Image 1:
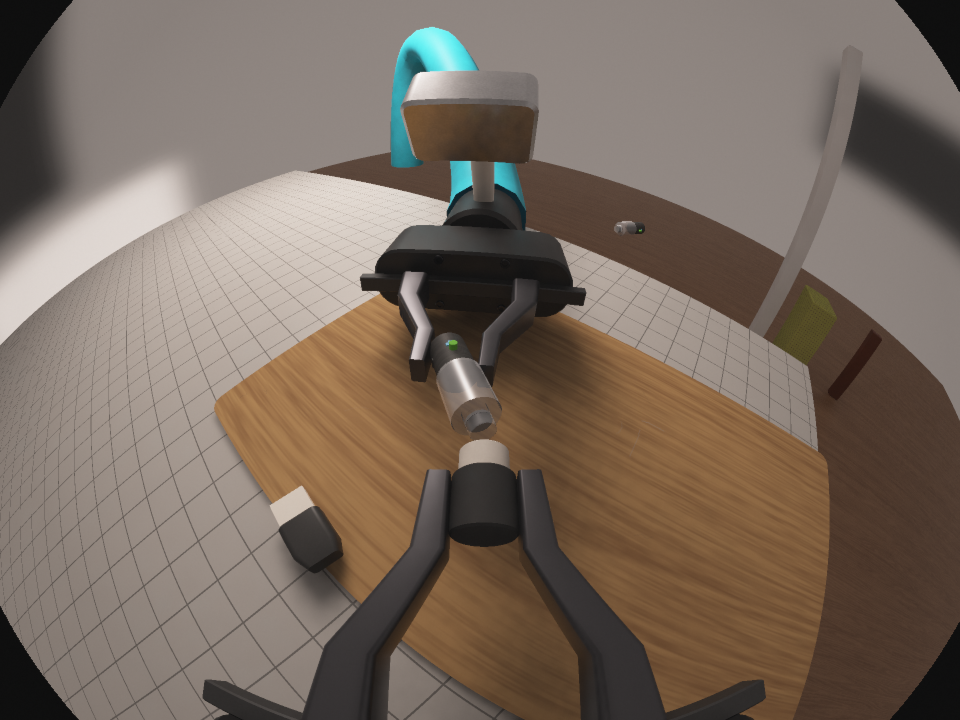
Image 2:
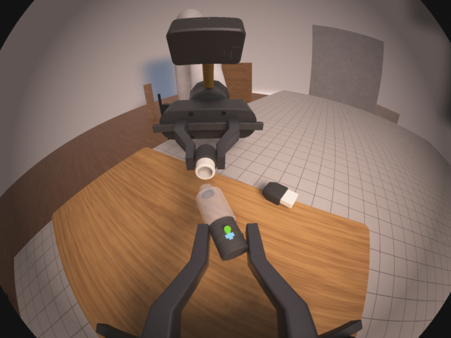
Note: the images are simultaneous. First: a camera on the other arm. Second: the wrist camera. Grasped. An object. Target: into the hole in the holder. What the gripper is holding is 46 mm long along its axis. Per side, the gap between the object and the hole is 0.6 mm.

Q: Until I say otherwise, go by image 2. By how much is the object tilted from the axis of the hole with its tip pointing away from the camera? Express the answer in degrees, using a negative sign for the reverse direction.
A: -2
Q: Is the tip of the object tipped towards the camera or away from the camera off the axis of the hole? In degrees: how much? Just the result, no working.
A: 2° towards
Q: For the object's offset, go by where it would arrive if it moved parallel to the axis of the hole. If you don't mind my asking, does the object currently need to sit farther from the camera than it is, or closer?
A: closer
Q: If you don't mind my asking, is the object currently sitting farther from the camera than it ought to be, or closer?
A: farther
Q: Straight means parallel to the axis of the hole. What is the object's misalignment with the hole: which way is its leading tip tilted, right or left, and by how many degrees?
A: Left, 19 degrees
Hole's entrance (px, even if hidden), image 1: [484, 452]
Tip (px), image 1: [483, 432]
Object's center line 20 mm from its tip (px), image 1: [464, 390]
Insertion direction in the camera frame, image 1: [0.00, 0.65, -0.76]
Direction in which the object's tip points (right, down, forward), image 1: [0.32, 0.56, -0.76]
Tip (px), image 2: [205, 188]
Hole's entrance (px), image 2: [205, 172]
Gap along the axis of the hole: 10.2 mm
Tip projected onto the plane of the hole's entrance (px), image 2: [205, 177]
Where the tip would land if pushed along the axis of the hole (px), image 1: [483, 461]
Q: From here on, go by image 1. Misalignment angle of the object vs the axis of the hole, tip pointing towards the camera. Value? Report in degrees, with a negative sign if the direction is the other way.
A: 4
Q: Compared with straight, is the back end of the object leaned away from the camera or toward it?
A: Away from the camera
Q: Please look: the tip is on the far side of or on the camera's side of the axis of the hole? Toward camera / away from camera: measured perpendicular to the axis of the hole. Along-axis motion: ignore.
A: Far side
